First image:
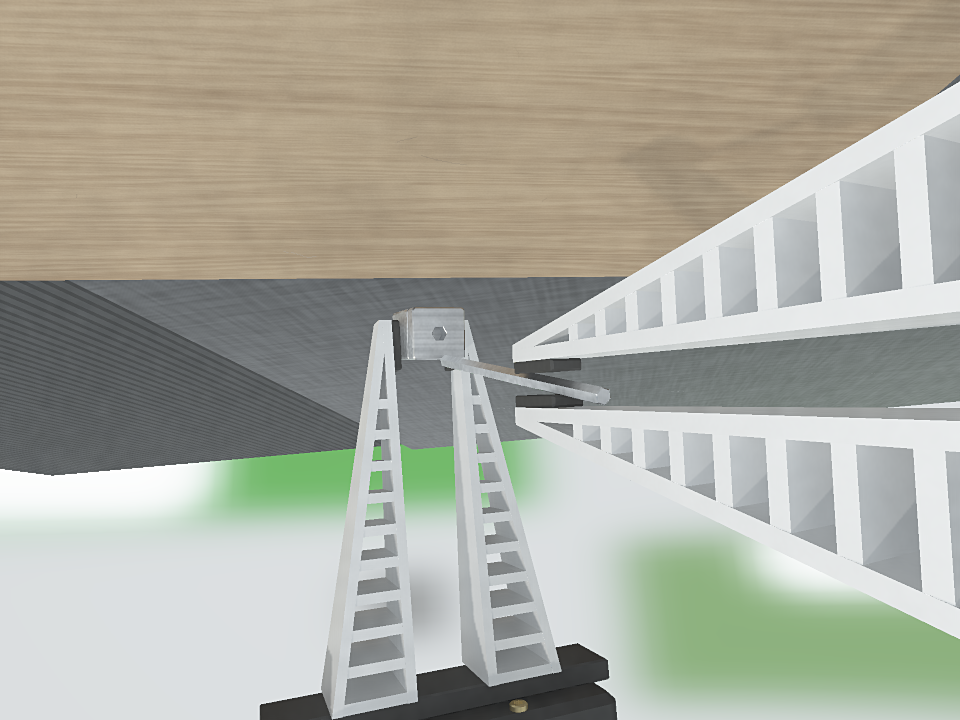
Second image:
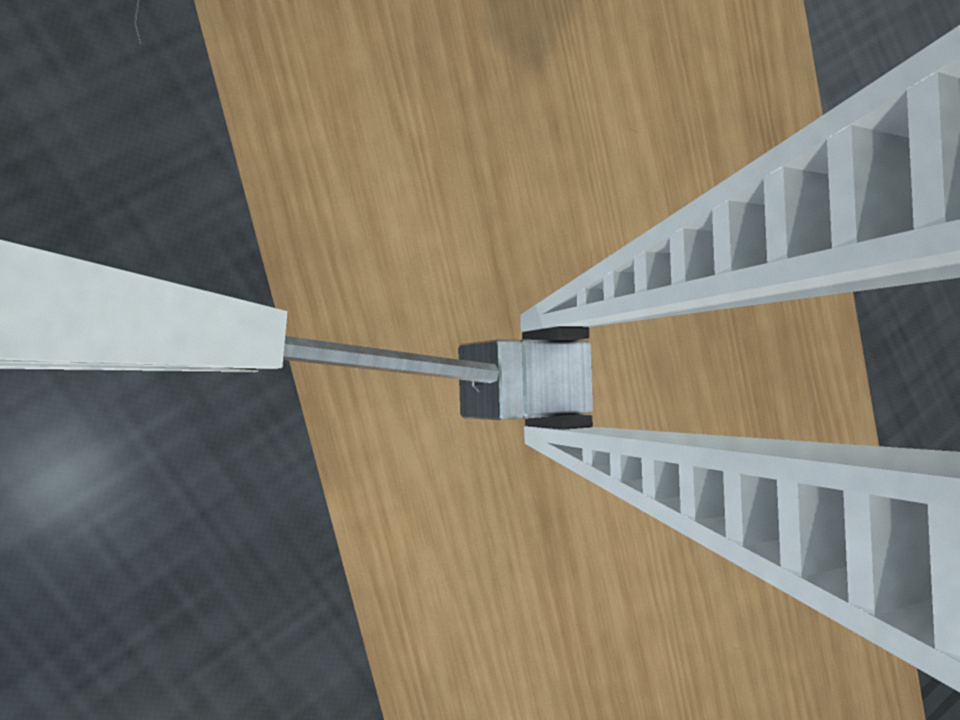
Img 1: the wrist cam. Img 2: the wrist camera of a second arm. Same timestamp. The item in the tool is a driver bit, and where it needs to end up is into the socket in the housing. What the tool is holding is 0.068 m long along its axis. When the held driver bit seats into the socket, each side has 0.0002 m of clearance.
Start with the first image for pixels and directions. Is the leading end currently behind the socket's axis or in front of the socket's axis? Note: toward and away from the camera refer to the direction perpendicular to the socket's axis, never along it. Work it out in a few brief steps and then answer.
The first image: leading end at (445, 361), socket at (439, 333)
The second image: leading end at (493, 373), socket at (478, 380)
Let g be the gap along the axis, d the offset away from the first image's camera, and s the offset downward in the first image
s ≈ 7.6 mm
In the first image it looks 0.7 mm out along the axis: 0.3 g + 0.95 d - 0.07 s = 0.7
In the second image it looks -2.9 mm out along the axis: 0.83 g + 0.03 d - 0.56 s = -2.9
Solving: g = 1.6 mm, d = 0.8 mm
So: behind
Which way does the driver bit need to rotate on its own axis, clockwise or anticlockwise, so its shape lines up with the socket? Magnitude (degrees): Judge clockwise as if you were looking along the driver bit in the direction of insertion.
anticlockwise, 17°
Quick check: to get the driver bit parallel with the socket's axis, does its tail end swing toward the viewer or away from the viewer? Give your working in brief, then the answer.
If it were straight, the driver bit would be seen about 18° from end-on
It's seen about 25° from end-on
Its tail end leans 25 - 18 = 7° away from the viewer, so its leading end points toward the viewer
So: toward
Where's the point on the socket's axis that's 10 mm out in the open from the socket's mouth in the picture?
(450, 331)
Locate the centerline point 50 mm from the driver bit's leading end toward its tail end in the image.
(547, 383)
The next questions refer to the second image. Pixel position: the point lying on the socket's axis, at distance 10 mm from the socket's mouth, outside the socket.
(433, 381)
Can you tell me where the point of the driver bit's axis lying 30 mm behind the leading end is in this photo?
(346, 355)
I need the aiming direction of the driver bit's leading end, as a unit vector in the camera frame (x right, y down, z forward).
[0.77, 0.10, 0.62]
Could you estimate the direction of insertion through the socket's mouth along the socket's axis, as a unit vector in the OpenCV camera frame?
[0.83, -0.01, 0.56]
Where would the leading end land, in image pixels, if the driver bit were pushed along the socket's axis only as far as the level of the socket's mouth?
(501, 373)
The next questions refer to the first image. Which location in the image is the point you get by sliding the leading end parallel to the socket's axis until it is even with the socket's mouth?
(443, 361)
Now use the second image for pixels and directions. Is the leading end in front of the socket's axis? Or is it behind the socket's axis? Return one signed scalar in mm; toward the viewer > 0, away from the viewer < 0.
7.6
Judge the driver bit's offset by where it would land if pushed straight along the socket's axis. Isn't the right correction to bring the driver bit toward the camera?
No
